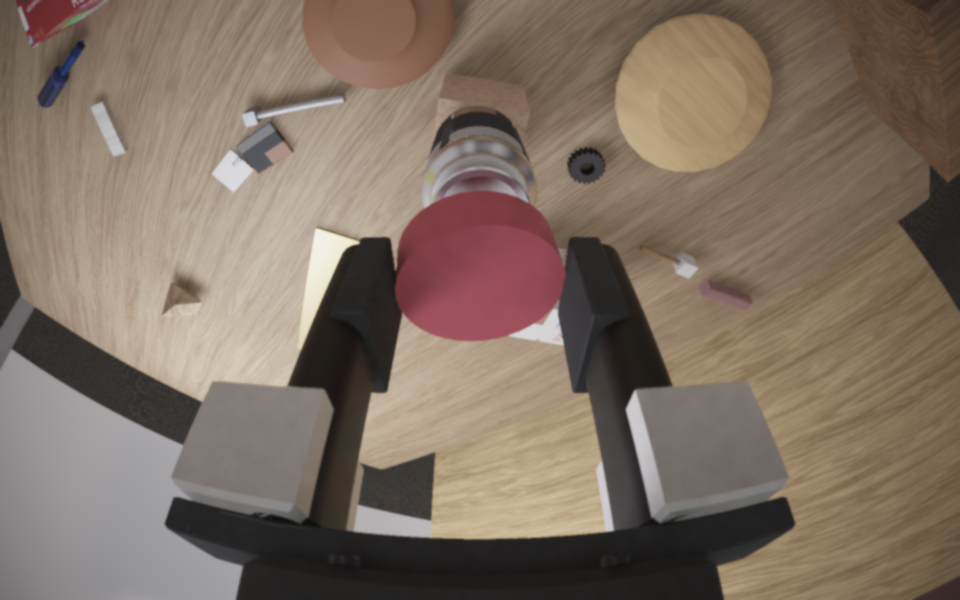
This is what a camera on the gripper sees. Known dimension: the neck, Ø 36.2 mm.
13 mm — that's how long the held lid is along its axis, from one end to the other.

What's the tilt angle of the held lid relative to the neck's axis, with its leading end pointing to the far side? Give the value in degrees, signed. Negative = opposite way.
-12
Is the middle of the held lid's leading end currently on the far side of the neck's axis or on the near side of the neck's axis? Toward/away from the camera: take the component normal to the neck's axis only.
near side
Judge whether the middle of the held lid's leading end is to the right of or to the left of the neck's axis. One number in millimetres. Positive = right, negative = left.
-2
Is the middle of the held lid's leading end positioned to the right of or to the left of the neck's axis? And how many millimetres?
2 mm left
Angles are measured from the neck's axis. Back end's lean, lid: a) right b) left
a
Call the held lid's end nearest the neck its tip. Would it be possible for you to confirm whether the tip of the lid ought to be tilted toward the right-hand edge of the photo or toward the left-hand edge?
It ought to be tilted toward the right-hand edge.
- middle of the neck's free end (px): (480, 215)
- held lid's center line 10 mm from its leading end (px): (480, 282)
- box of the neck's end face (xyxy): [431, 169, 529, 257]
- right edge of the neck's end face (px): (529, 214)
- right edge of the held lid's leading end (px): (553, 248)
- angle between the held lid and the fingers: 11°
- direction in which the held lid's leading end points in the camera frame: [-0.10, -0.76, 0.64]
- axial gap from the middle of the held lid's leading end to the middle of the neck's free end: 35 mm
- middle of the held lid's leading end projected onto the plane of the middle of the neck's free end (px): (475, 201)
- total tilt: 12°
